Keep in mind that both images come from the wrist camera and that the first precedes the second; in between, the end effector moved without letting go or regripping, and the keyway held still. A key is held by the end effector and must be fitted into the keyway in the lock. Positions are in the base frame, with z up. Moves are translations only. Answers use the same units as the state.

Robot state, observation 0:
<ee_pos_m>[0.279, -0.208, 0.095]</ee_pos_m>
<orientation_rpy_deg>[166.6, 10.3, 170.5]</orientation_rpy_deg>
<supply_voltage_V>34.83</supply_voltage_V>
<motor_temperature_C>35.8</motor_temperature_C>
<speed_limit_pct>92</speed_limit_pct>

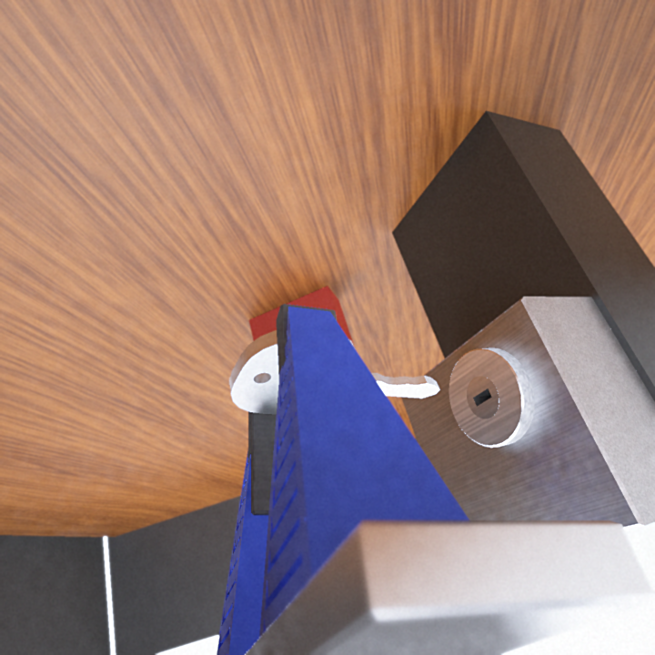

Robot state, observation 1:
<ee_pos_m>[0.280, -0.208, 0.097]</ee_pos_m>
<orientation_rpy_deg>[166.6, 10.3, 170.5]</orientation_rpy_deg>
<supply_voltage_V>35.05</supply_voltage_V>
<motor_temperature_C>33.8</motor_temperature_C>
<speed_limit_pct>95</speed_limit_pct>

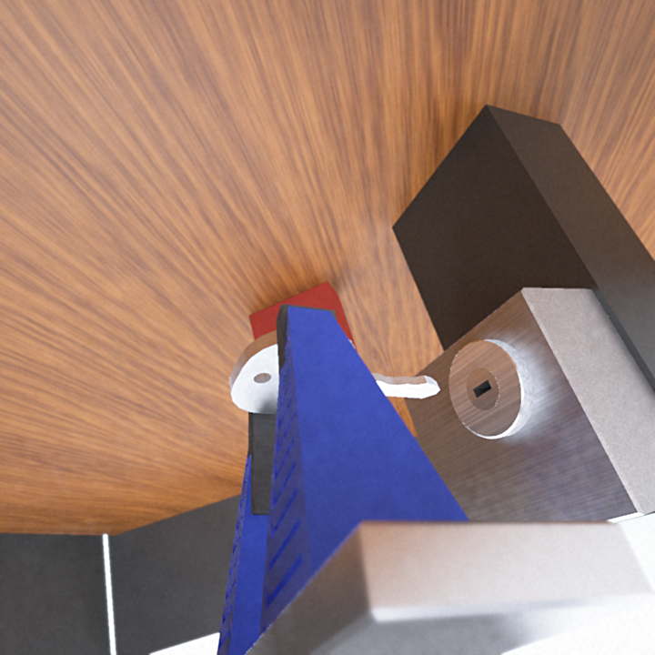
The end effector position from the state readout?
[0.280, -0.208, 0.097]

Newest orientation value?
[166.6, 10.3, 170.5]
